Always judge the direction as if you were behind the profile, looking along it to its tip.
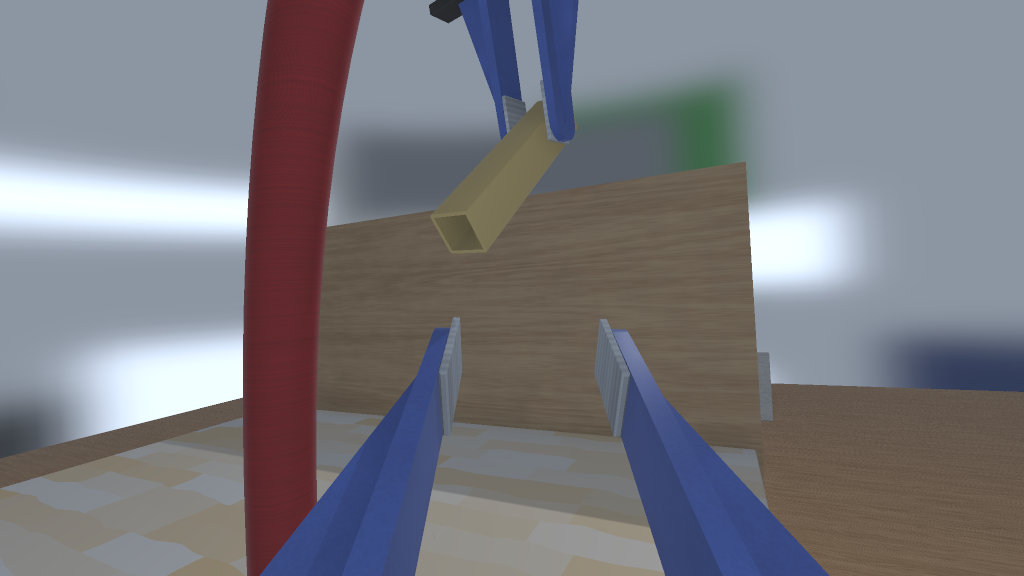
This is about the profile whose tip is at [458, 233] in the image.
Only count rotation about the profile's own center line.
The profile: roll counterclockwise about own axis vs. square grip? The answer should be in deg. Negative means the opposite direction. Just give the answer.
5
